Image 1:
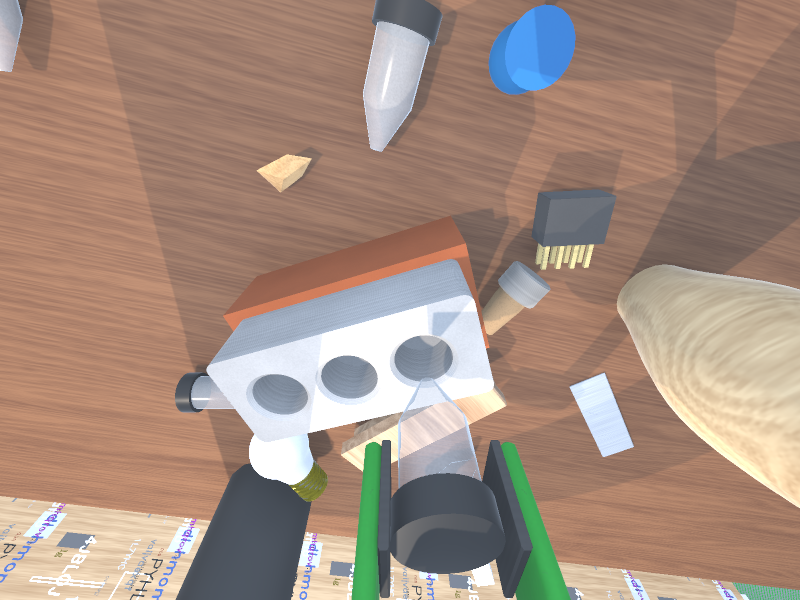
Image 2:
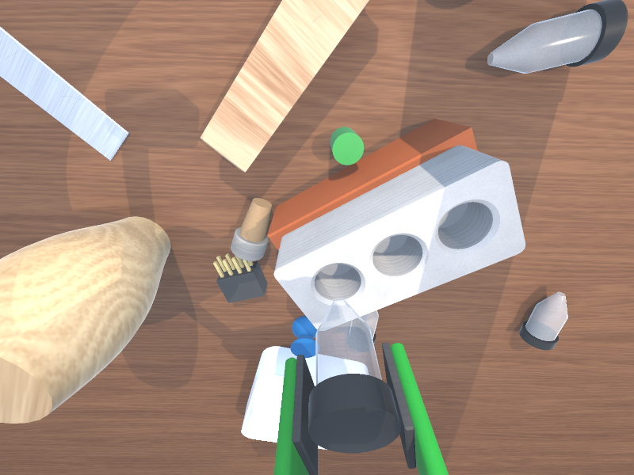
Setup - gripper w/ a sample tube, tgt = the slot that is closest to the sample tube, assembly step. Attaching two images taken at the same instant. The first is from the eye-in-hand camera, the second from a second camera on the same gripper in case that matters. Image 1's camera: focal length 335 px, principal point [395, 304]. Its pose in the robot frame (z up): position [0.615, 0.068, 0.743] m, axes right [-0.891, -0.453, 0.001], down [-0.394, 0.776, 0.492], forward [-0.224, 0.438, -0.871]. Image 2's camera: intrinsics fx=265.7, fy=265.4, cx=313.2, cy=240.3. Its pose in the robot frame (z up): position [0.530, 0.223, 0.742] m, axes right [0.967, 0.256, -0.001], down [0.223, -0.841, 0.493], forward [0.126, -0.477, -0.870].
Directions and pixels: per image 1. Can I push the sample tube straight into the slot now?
Yes. It's lined up and straight, so push it straight in.
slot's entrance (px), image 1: [423, 362]
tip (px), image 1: [427, 383]
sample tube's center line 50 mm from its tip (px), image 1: [444, 522]
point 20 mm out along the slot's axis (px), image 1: [428, 398]
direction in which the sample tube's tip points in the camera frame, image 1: [0.00, -0.49, 0.87]
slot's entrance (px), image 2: [338, 285]
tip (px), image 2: [339, 301]
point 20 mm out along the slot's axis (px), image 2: [341, 313]
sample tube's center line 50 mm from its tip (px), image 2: [352, 412]
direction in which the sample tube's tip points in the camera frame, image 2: [0.00, -0.50, 0.87]
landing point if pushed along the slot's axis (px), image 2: [337, 285]
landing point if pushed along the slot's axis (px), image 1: [424, 362]
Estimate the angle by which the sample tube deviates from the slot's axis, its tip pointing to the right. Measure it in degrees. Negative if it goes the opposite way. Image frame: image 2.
0
